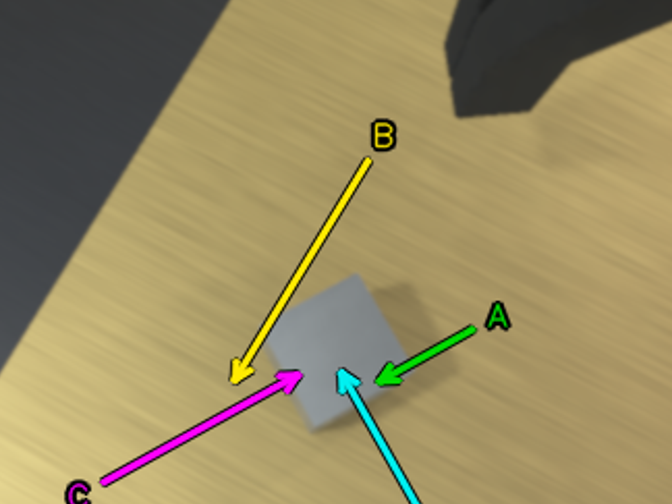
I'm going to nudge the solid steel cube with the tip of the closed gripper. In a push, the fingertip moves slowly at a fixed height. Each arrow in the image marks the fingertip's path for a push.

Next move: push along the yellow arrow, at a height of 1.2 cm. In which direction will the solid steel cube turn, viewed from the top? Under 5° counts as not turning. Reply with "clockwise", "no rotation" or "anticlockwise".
anticlockwise

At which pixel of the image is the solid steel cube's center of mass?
[333, 356]

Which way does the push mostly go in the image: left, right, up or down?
down

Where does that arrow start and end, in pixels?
From [368, 160] to [234, 379]
